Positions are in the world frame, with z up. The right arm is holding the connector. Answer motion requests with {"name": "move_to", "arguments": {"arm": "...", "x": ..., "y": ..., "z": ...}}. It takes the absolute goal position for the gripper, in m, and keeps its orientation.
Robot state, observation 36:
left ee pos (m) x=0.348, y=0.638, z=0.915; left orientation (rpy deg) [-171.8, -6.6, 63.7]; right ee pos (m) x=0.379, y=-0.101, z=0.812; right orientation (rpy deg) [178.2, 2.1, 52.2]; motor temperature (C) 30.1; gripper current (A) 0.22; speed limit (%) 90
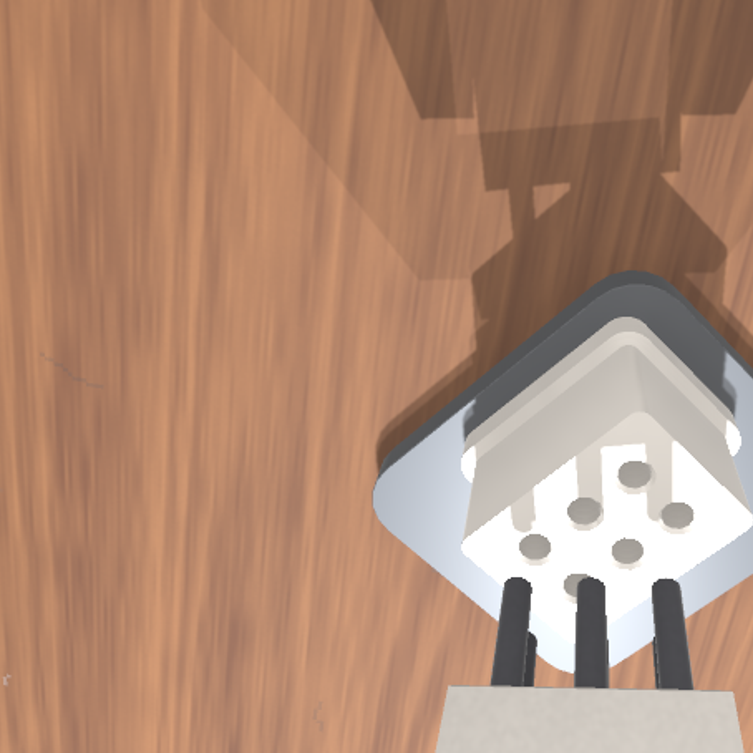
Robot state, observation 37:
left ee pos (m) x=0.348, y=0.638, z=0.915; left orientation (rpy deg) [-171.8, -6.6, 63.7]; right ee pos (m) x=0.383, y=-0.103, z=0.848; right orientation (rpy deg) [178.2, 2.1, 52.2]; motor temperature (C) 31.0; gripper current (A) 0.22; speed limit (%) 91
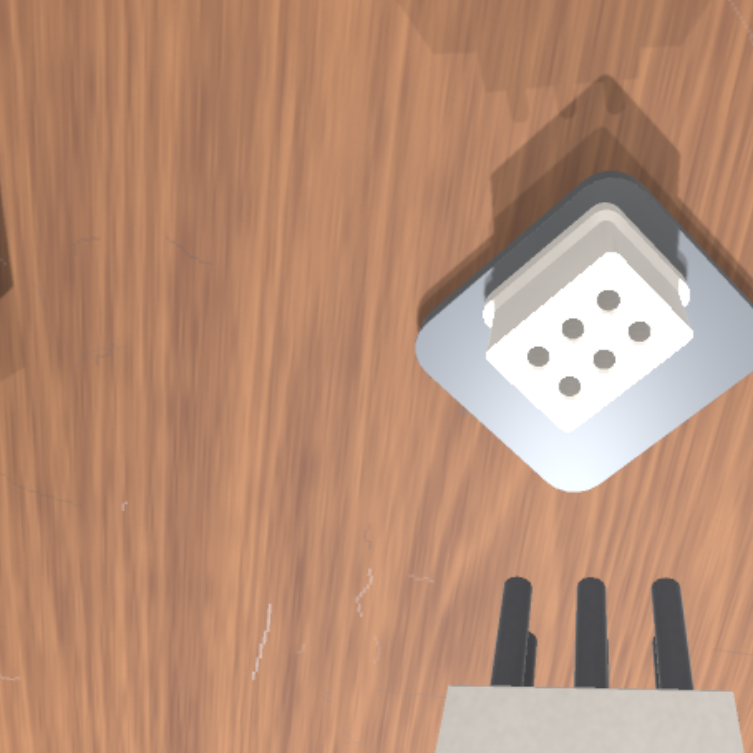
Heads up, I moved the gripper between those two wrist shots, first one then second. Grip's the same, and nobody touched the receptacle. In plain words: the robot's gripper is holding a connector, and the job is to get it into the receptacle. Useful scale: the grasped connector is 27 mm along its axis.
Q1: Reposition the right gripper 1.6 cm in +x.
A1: {"name": "move_to", "arguments": {"arm": "right", "x": 0.399, "y": -0.103, "z": 0.848}}
